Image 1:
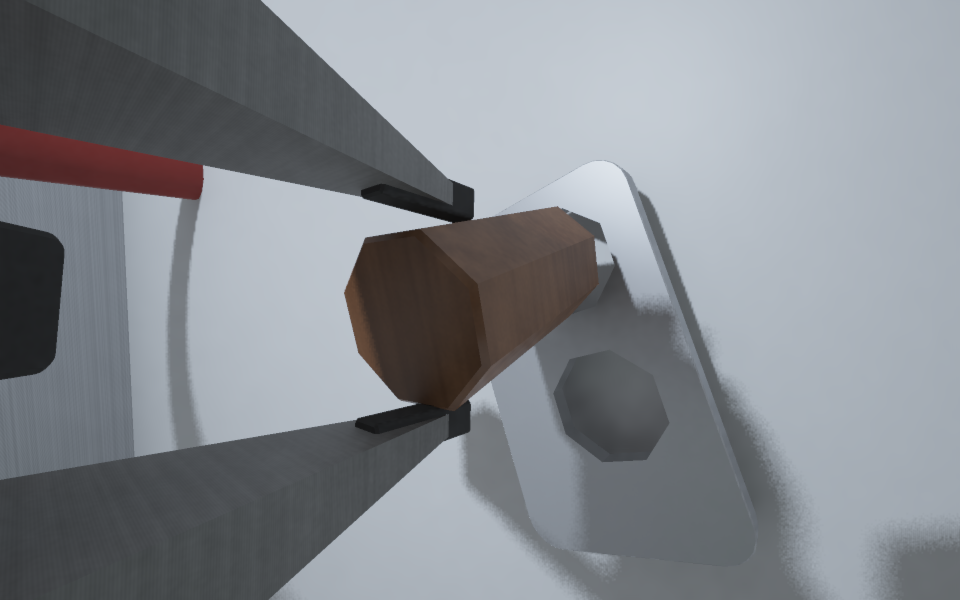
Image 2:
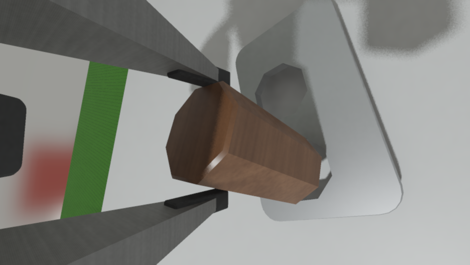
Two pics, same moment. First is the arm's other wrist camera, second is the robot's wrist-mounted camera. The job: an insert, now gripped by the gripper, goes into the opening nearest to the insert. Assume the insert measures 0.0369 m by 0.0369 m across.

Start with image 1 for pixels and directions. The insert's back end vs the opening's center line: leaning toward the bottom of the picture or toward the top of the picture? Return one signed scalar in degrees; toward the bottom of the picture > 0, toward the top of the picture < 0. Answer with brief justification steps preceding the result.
Tip at x=544, y=263
50 mm back along its center line: x=459, y=301
If it were straight, that would be at x=445, y=260
The difference has a component of 40.3 px toward the bottom of the picture
At about 4.14 px/mm, that's 40.3 / 4.14 = 9.7 mm
Its back end leans asin(9.7 / 50) = 11° that way, so its tip points toward the top of the picture
Final answer: 11
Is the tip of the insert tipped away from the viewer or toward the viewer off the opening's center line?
away
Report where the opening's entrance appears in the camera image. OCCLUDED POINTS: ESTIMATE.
x=559, y=264
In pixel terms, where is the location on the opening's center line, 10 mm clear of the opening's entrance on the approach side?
x=546, y=263
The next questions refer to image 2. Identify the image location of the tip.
x=289, y=168
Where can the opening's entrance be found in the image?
x=297, y=168
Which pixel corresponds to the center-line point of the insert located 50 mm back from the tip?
x=230, y=144
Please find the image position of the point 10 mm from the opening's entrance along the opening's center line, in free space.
x=290, y=168
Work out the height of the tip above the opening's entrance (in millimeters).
11.5 mm
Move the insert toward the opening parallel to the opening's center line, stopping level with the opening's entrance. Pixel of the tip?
x=297, y=168
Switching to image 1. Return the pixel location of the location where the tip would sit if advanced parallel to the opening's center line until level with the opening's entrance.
x=559, y=264
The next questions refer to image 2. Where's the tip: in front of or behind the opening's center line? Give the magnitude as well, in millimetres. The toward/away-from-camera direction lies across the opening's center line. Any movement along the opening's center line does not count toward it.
in front, 0.1 mm
